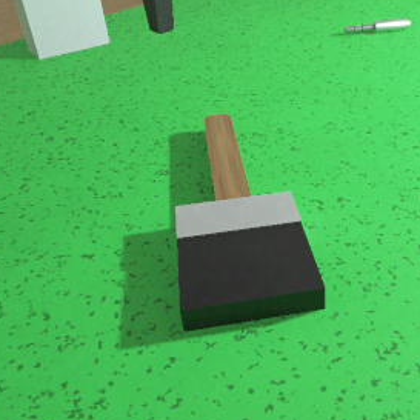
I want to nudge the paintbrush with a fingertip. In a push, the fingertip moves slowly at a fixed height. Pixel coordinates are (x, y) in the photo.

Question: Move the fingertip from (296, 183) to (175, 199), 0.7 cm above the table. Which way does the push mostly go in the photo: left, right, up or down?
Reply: left

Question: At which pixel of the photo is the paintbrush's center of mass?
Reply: (235, 214)

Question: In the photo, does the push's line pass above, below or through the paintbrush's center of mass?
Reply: Above it

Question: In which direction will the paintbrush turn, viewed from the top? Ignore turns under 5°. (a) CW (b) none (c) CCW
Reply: c
